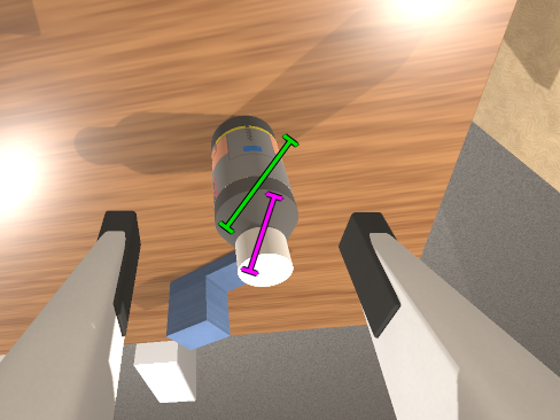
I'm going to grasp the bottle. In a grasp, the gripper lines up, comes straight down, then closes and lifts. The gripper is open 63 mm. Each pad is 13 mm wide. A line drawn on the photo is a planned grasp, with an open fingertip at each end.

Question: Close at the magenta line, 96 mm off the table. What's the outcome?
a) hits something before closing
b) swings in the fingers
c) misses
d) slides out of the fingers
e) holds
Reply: e
